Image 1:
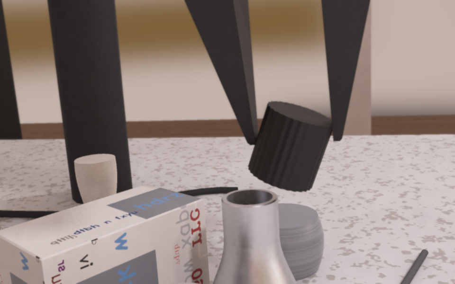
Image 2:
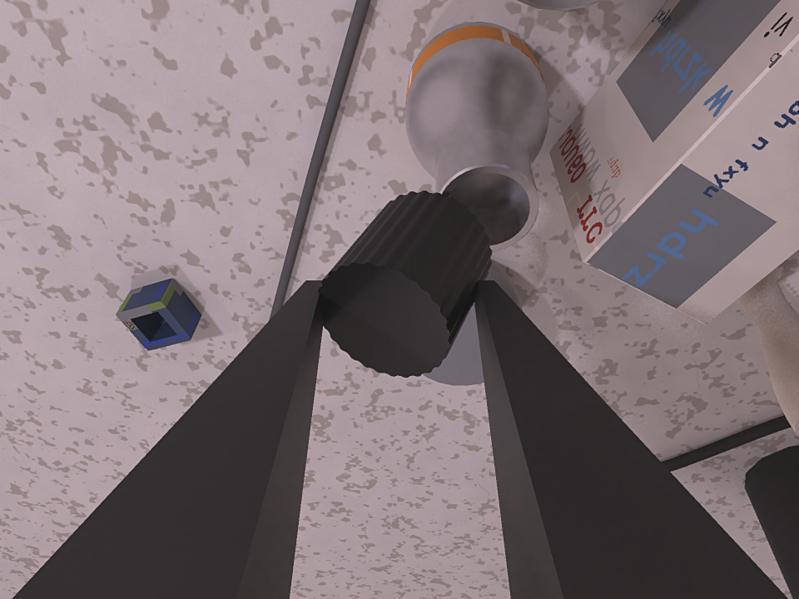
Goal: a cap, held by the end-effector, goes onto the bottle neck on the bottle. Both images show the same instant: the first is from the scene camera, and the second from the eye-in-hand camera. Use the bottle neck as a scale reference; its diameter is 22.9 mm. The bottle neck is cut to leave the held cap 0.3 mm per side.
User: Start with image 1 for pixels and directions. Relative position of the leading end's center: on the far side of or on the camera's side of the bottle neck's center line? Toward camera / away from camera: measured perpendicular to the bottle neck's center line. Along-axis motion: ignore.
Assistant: Far side
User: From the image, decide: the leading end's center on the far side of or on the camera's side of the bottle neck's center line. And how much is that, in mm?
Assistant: 2.1 mm to the far side
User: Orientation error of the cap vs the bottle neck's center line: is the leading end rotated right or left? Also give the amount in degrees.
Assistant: 19° left
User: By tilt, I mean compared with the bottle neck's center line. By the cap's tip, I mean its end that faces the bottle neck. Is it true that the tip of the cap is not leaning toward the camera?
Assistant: Yes
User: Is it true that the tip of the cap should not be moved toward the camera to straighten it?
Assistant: No
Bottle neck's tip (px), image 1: (249, 197)
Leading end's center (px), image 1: (280, 176)
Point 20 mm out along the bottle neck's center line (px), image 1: (247, 148)
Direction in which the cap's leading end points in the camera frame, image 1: [-0.27, 0.91, 0.31]
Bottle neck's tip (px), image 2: (487, 211)
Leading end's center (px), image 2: (432, 246)
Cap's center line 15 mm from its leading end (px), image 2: (406, 286)
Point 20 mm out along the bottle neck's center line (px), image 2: (493, 265)
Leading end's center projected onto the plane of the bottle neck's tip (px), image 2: (432, 227)
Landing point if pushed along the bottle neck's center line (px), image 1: (280, 194)
